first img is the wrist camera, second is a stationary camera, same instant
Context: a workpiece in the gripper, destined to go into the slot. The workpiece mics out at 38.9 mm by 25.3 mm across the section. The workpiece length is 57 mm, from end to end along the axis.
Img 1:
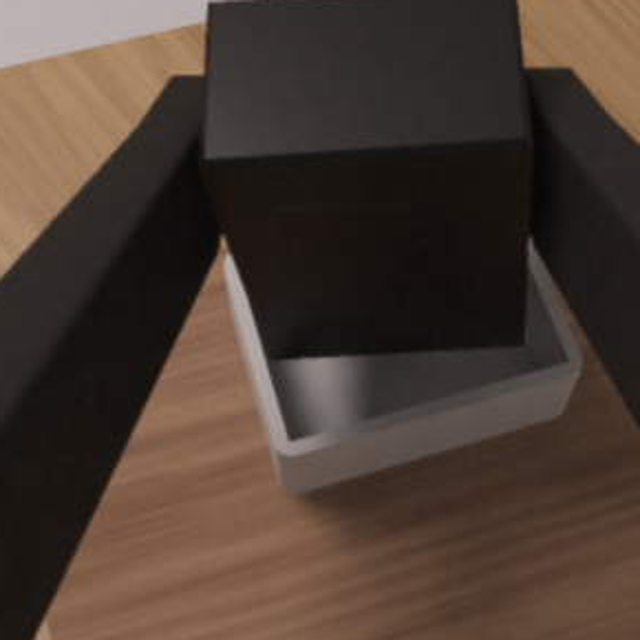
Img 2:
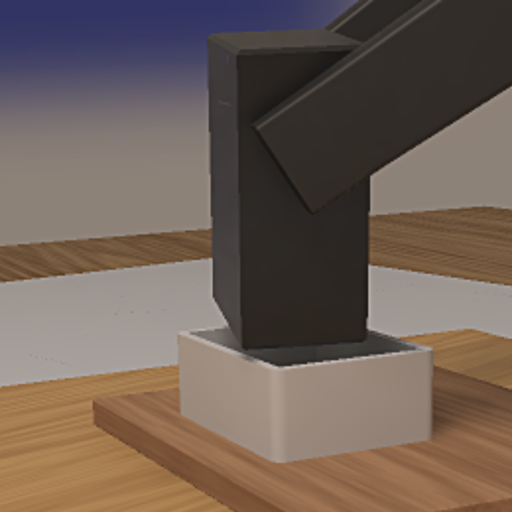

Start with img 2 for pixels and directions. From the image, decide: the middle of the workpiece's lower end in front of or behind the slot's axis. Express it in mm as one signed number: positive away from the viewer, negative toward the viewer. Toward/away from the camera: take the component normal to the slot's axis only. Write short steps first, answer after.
Img 2: leading end at (285, 321), slot at (298, 340)
Img 1: leading end at (394, 282), slot at (400, 311)
Let g be the gap along the axis, d the offset away from img 2's camera, and s the offset to the right in img 2
s ≈ -2.6 mm
In img 2 it looks 4.1 mm out along the axis: 0.98 g + 0.18 d = 4.1
In img 1 it looks -1.3 mm across the axis (right is positive): 1.0 d - 0.07 s = -1.3
Solving: g = 4.5 mm, d = -1.5 mm
So: -1.5
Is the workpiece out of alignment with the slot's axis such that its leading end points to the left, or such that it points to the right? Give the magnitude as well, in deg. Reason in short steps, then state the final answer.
Leading end at (285, 321)
50 mm back along its center line: (285, 75)
If it were straight, that would be at (280, 74)
The difference has a component of 4.5 px to the right
At about 5.05 px/mm, that's 4.5 / 5.05 = 0.9 mm
Its rear end leans asin(0.9 / 50) = 1° that way, so its leading end points to the left
So: Left, 1°
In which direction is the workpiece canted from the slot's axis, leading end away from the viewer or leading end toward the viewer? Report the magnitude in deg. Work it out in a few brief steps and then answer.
If it were straight, the workpiece would be seen about 80° from end-on
It's seen about 74° from end-on
Its rear end leans 80 - 74 = 6° toward the viewer, so its leading end points away from the viewer
So: Away, 6°
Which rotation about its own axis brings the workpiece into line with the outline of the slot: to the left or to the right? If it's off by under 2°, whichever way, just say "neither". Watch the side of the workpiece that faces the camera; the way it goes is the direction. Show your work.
Across its leading end, its midline runs from (230, 324) to (340, 317)
Matched to the slot, that would run from (235, 328) to (335, 313)
So it's rolled about 16° to the left
So: Right
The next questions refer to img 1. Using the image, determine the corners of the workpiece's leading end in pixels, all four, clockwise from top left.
(279, 226), (506, 211), (517, 343), (277, 357)
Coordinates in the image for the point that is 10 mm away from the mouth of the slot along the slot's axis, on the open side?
(402, 282)
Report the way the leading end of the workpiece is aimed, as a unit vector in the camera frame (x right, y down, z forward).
[0.09, 0.51, 0.86]
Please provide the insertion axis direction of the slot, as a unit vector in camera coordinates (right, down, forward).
[-0.02, 0.51, 0.86]
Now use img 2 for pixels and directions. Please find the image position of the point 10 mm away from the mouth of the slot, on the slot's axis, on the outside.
(297, 293)
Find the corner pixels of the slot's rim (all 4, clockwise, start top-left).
(186, 332), (315, 317), (422, 349), (279, 367)
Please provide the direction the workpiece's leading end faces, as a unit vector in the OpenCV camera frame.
[0.03, 0.93, 0.37]
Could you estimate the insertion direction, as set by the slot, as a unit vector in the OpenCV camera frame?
[0.04, 0.96, 0.27]
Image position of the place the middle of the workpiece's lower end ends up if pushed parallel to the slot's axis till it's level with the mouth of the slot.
(286, 342)
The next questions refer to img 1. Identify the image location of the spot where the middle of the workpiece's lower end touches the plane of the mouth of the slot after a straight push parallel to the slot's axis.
(393, 295)
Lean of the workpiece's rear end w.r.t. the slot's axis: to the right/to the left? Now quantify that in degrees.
Left, 6°
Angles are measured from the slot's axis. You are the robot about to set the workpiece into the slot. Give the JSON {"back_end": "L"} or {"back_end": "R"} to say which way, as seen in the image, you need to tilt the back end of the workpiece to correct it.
{"back_end": "R"}
